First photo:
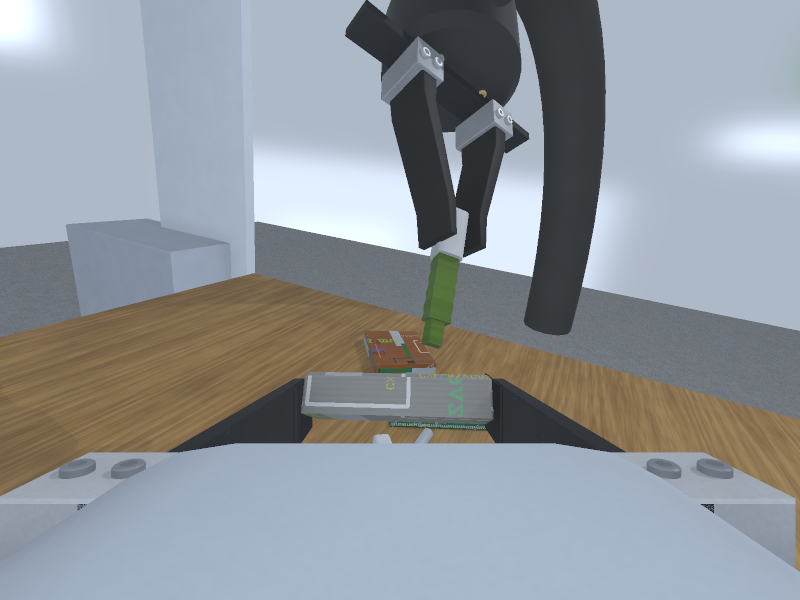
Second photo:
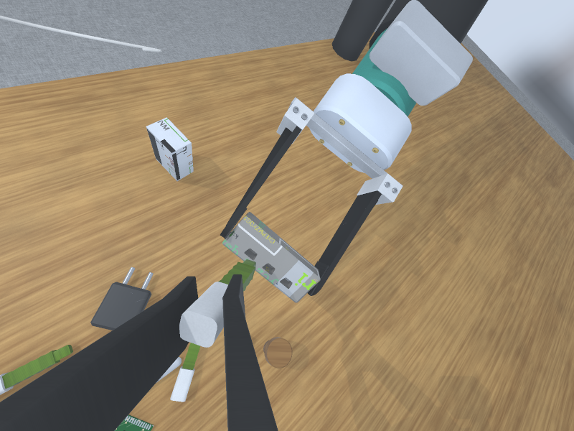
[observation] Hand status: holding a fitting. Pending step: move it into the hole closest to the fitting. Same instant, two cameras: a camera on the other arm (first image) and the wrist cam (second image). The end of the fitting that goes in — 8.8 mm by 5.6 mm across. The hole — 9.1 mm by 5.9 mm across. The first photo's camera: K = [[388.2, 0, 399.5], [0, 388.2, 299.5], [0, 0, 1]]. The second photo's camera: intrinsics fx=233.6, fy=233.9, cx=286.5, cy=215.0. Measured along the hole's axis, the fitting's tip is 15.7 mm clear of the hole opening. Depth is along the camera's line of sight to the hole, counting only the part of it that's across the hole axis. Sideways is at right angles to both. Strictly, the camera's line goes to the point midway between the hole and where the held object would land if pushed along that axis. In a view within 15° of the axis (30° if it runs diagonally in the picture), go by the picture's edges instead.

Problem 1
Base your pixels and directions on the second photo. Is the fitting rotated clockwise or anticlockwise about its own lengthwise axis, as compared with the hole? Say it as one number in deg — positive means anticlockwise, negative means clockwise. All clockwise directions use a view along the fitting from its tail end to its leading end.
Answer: 26.8

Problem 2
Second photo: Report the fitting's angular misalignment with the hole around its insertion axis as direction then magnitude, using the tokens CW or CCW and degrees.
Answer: CCW 26.8

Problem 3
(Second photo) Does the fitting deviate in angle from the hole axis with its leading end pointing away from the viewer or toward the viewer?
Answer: Away

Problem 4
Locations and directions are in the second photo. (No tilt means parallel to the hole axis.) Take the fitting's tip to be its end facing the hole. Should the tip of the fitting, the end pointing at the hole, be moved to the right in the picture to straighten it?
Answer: No

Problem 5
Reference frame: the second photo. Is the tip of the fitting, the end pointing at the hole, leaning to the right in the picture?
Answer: Yes

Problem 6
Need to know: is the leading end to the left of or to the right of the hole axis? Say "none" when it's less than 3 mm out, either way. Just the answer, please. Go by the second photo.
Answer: none

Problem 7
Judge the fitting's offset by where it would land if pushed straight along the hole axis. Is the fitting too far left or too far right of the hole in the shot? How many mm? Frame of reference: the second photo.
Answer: Right, 2.0 mm
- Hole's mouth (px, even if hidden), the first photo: (436, 381)
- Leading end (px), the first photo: (432, 345)
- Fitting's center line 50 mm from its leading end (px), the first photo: (448, 246)
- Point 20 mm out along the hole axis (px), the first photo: (436, 336)
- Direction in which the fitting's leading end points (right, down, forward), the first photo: [-0.18, 0.92, -0.35]
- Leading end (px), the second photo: (250, 264)
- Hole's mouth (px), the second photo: (251, 253)
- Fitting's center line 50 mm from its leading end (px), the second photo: (218, 303)
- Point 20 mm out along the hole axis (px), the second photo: (246, 266)
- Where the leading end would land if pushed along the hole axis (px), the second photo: (253, 254)
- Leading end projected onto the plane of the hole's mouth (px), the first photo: (432, 381)

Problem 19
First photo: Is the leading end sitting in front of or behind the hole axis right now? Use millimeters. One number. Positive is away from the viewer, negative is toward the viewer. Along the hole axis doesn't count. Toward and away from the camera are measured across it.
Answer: -0.8

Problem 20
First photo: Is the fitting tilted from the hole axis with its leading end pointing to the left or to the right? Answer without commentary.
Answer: Left

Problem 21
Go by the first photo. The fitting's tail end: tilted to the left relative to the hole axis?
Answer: No
